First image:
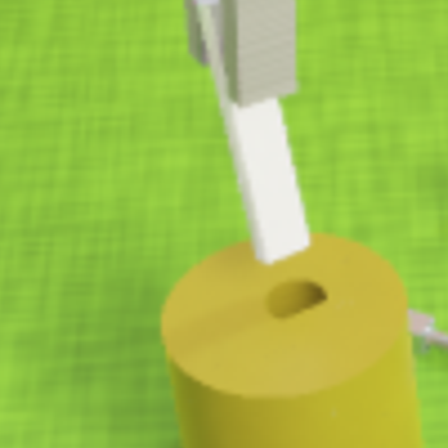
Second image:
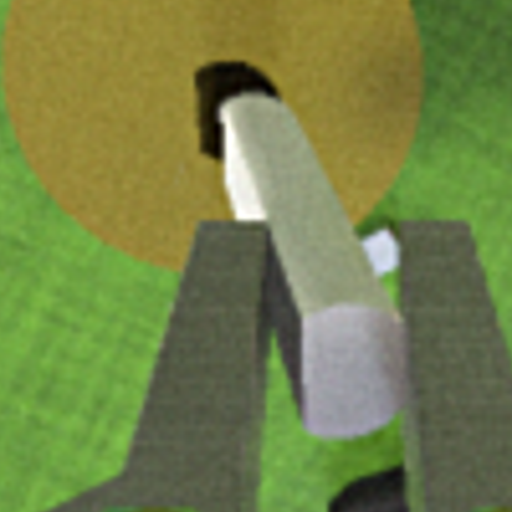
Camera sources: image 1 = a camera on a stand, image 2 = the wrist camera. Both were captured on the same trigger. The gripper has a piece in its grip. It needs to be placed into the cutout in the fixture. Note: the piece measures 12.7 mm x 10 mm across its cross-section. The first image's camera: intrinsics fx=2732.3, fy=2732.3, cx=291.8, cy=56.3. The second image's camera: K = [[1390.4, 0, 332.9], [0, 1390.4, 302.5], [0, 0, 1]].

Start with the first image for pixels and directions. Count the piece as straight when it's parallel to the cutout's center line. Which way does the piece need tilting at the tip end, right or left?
Left
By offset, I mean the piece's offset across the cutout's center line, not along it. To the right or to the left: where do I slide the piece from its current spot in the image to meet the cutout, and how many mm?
To the right, 1 mm
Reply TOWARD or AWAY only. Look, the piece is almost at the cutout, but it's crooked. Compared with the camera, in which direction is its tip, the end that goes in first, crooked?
TOWARD
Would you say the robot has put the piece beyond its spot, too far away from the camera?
Yes
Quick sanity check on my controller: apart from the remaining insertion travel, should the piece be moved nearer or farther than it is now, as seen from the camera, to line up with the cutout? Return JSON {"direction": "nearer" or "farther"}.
{"direction": "nearer"}
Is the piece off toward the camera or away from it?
away
